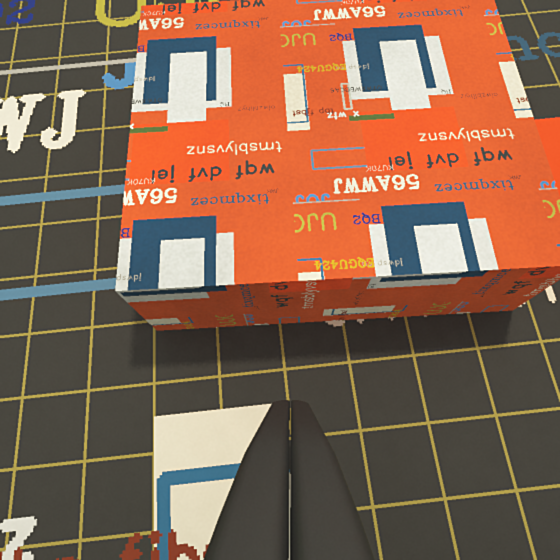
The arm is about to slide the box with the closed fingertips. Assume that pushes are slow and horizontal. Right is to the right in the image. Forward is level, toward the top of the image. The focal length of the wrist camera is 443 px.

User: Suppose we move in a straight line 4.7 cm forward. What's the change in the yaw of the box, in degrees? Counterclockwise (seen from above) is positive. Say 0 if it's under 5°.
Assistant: -7

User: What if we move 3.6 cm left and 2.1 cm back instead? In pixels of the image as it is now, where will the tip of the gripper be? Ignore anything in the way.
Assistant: (107, 518)

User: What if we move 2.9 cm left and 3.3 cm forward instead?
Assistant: (166, 269)
